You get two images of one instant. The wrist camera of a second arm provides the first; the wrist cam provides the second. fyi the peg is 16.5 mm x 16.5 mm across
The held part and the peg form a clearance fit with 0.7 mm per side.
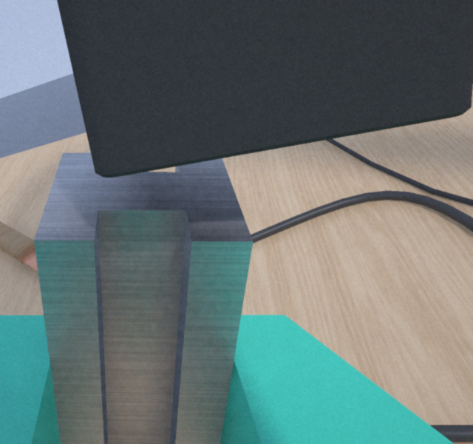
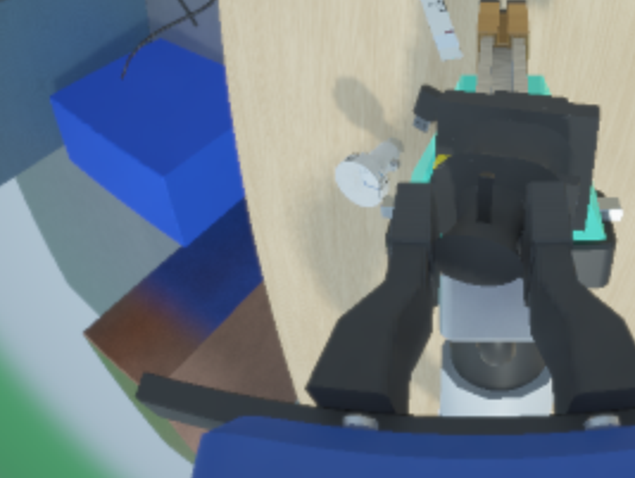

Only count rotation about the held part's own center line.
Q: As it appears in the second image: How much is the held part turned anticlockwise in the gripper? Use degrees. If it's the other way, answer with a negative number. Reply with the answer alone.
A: -2.3

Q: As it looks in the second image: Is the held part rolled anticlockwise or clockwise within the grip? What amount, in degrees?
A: clockwise, 2.3 degrees

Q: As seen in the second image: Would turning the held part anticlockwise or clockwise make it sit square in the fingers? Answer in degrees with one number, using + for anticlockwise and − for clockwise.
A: 2.3

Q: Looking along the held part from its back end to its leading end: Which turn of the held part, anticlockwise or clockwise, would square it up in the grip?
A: anticlockwise
